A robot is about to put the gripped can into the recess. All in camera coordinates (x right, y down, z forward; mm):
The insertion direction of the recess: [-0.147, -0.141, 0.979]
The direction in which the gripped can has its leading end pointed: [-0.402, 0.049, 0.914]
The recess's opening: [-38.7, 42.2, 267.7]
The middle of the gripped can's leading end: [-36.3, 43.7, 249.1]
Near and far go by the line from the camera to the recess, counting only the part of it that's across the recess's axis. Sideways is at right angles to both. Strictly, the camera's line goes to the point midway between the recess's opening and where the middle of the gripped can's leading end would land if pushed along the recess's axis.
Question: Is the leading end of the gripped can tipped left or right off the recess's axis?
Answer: Left
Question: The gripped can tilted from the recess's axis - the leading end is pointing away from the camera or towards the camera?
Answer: Away
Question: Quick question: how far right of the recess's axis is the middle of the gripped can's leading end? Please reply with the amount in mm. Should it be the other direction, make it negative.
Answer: -0.3
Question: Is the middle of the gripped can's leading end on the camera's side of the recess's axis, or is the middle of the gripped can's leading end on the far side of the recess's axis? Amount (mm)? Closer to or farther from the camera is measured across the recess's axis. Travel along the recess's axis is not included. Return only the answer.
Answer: Camera's side, 1.2 mm
